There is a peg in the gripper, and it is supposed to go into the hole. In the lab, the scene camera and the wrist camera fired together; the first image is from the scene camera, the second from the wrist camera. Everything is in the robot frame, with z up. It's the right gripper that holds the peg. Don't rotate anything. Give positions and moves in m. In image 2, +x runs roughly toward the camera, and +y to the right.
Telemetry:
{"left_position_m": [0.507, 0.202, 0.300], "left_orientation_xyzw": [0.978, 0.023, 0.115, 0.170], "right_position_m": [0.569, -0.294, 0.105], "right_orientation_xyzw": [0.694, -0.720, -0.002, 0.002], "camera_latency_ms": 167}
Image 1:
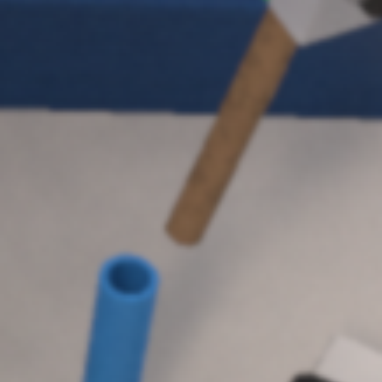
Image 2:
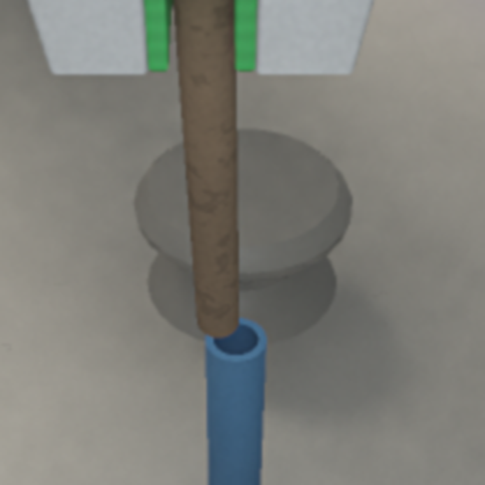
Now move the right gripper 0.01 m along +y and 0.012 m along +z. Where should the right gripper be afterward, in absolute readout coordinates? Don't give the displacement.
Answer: [0.569, -0.284, 0.117]
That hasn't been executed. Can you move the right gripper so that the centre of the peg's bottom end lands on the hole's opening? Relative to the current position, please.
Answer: [-0.006, 0.003, -0.010]
